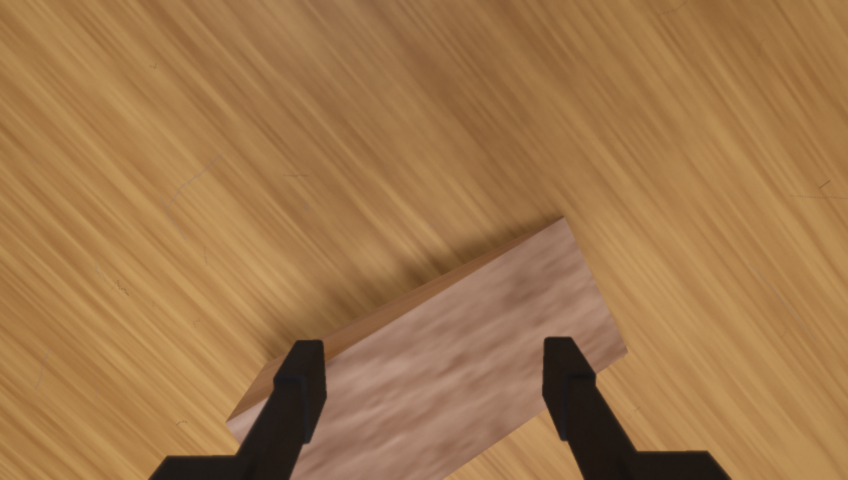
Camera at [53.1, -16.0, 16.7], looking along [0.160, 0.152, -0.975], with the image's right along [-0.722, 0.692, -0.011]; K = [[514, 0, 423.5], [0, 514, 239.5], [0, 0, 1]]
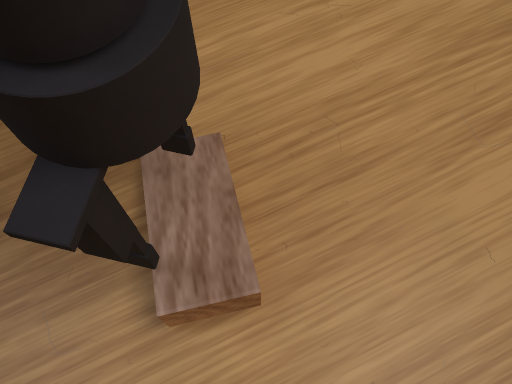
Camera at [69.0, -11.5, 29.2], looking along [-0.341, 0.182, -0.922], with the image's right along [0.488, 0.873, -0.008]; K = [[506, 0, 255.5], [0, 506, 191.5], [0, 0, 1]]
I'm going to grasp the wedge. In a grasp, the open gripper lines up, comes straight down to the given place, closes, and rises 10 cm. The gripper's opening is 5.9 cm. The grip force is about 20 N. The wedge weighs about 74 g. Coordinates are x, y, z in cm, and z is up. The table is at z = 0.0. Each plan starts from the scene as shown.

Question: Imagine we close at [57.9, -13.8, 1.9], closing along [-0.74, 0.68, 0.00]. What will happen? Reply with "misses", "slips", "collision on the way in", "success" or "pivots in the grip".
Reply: slips

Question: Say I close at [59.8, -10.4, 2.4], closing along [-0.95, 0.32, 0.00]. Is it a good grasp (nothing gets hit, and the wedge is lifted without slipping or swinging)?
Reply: No.
